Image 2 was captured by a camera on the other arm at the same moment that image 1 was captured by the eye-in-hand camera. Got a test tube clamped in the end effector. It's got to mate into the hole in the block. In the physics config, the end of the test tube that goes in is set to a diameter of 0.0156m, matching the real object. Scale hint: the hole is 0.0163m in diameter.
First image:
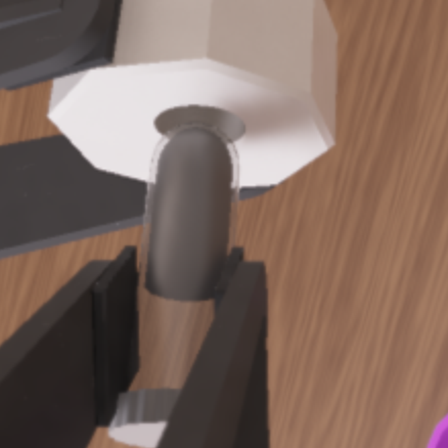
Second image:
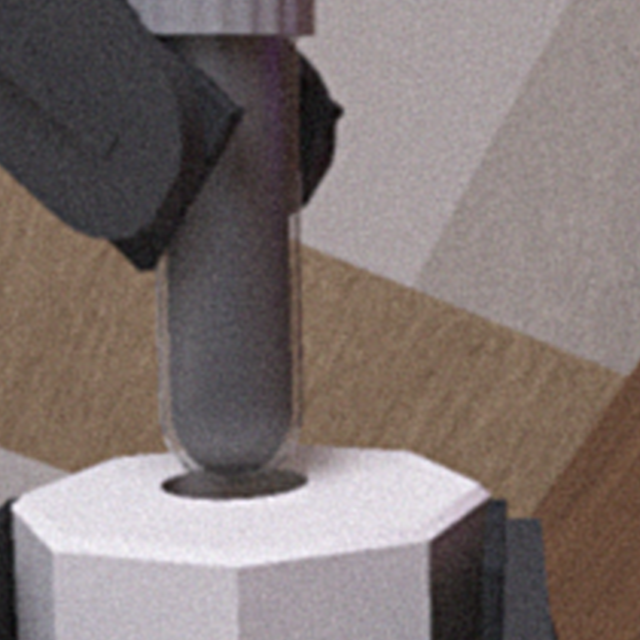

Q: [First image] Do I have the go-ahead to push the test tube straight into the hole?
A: Yes. It's lined up and straight, so push it straight in.
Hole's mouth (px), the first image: [199, 126]
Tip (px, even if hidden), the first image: [198, 127]
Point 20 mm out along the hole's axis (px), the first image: [190, 232]
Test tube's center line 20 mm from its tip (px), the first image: [189, 233]
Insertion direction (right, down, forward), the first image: [0.01, -0.88, 0.48]
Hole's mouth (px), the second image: [234, 482]
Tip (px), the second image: [233, 481]
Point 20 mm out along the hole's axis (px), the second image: [230, 303]
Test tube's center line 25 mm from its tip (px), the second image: [228, 256]
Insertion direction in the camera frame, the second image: [0.00, 0.99, 0.13]
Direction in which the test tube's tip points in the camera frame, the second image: [0.00, 0.99, 0.13]
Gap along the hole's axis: 0.02 cm
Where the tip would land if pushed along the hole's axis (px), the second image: [233, 483]
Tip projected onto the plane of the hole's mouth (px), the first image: [198, 126]
